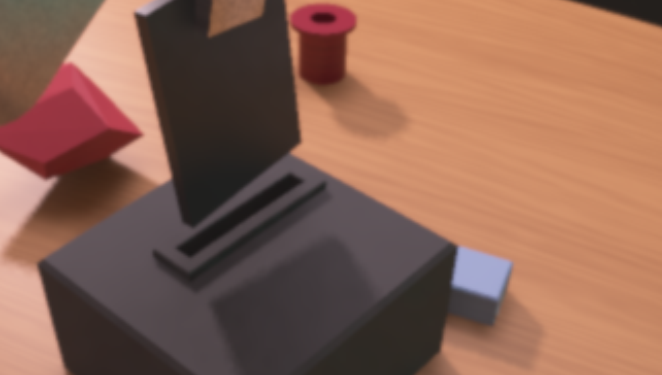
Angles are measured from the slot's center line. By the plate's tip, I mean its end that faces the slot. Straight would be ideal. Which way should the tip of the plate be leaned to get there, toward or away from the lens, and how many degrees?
Toward the lens, 2°
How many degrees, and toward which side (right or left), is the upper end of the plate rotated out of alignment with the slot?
6° to the left
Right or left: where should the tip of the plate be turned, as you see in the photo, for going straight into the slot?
left
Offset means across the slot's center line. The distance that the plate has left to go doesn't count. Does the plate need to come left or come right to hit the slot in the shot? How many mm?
Left, 0.7 mm
